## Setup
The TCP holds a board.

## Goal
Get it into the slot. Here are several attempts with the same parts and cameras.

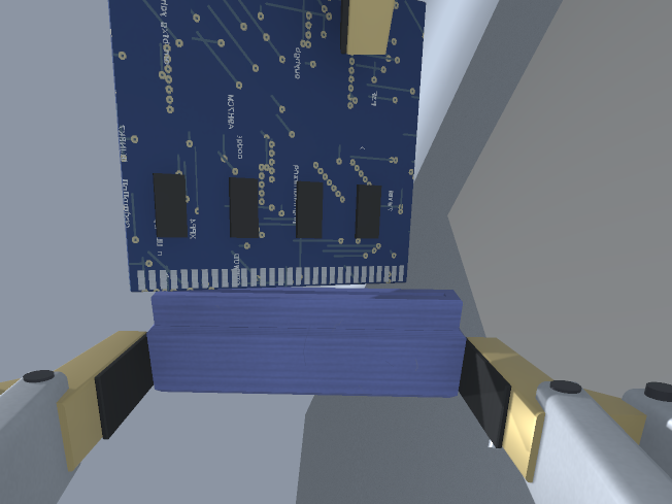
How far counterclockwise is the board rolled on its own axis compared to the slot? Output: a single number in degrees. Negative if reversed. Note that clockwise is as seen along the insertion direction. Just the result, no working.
26
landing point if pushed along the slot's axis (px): [283, 301]
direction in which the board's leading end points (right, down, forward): [-0.02, 0.96, 0.27]

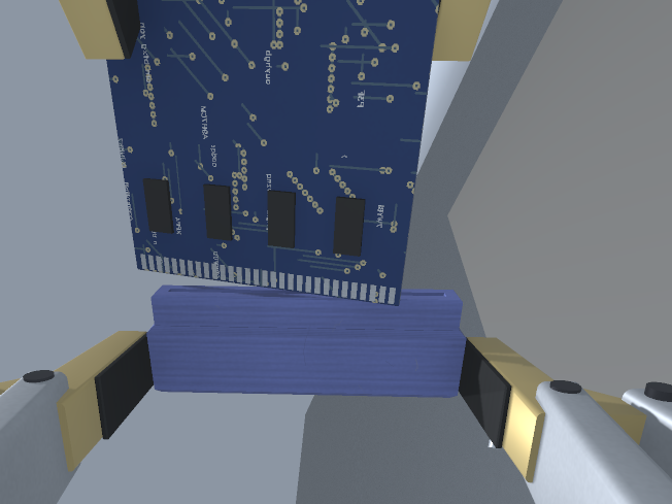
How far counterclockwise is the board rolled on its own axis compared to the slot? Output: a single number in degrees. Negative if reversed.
-15
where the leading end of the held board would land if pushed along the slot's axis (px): [261, 292]
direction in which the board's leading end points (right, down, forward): [-0.03, 0.85, 0.52]

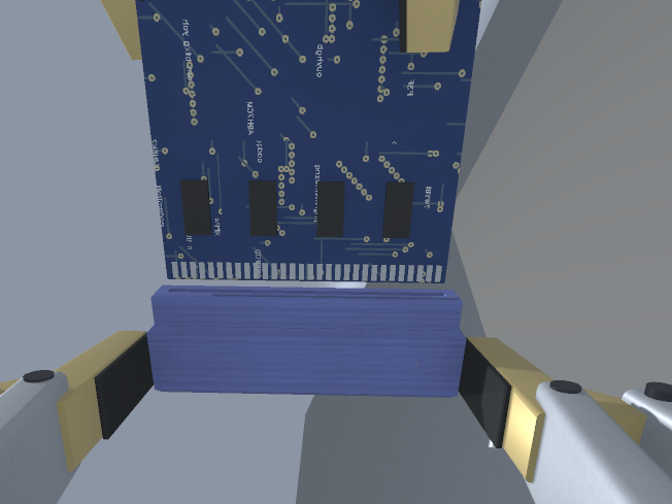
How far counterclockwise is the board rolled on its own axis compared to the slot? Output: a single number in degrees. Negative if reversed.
0
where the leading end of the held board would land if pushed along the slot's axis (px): [305, 292]
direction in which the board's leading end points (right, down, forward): [-0.01, 0.90, 0.44]

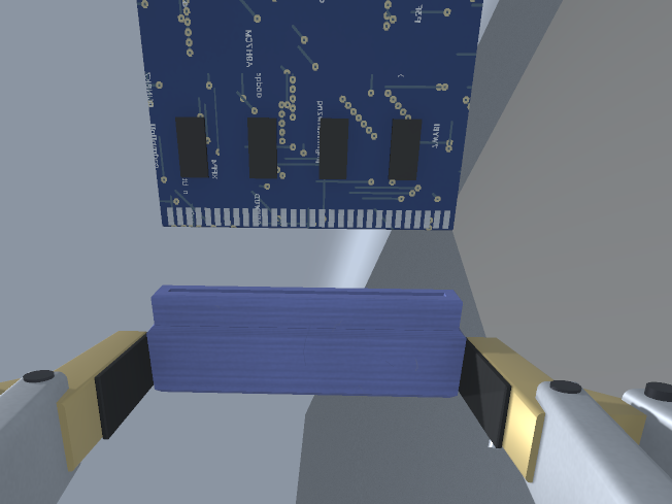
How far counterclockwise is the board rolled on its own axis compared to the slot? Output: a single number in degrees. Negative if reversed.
0
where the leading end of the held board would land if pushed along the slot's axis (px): [306, 292]
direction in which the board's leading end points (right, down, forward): [-0.01, 0.90, 0.44]

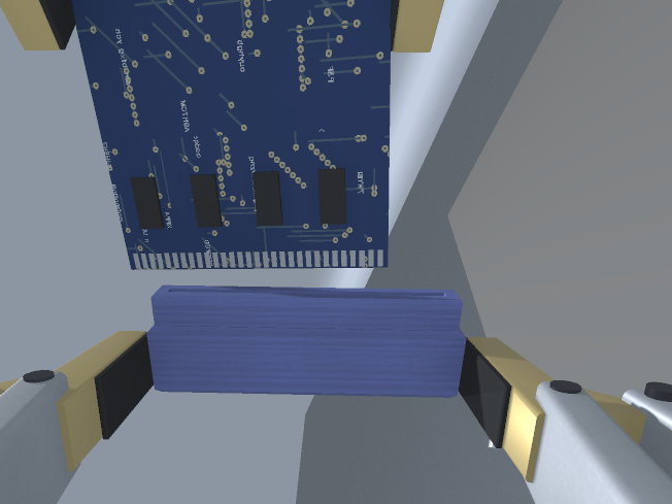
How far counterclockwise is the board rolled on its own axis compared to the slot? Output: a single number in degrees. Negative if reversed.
-9
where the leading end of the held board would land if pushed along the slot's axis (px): [254, 283]
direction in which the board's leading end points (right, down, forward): [0.06, 0.88, 0.47]

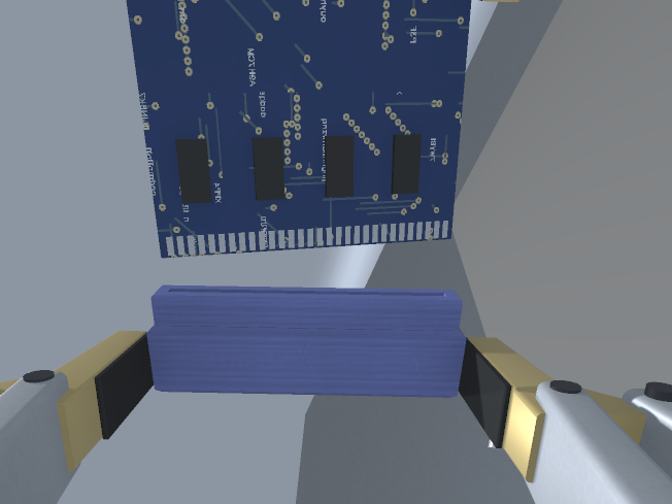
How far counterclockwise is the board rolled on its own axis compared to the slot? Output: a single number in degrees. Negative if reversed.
15
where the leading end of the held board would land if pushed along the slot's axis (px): [312, 298]
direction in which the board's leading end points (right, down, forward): [0.03, 0.92, 0.39]

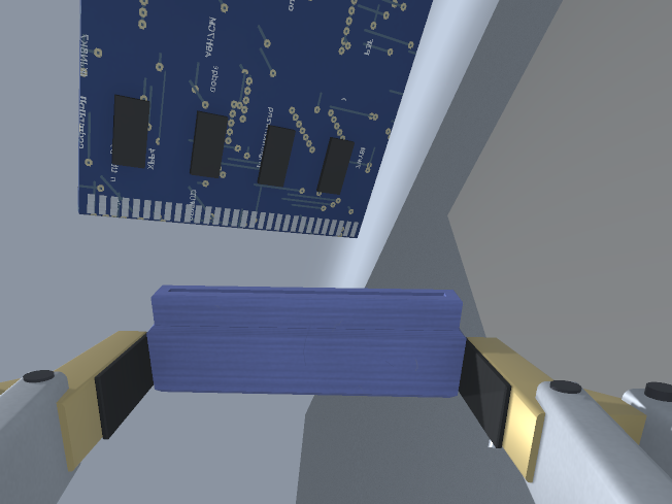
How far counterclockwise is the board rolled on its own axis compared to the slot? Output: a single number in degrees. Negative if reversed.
28
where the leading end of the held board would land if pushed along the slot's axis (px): [239, 292]
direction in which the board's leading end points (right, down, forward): [-0.25, 0.81, 0.53]

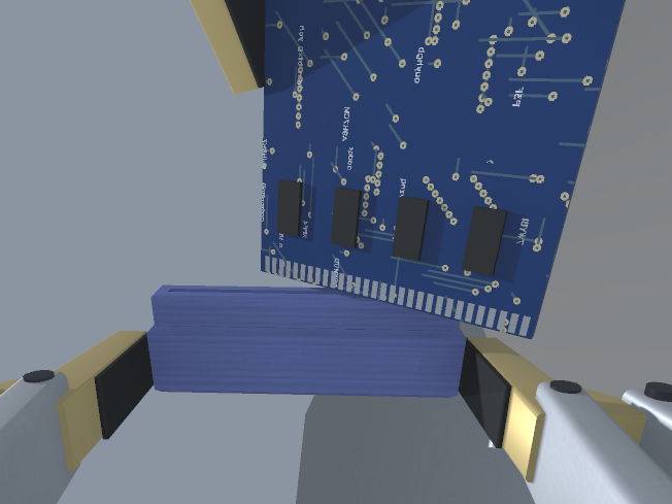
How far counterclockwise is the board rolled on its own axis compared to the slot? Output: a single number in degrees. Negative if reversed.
-33
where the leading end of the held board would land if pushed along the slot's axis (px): [378, 306]
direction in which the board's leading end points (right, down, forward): [-0.06, 0.90, 0.44]
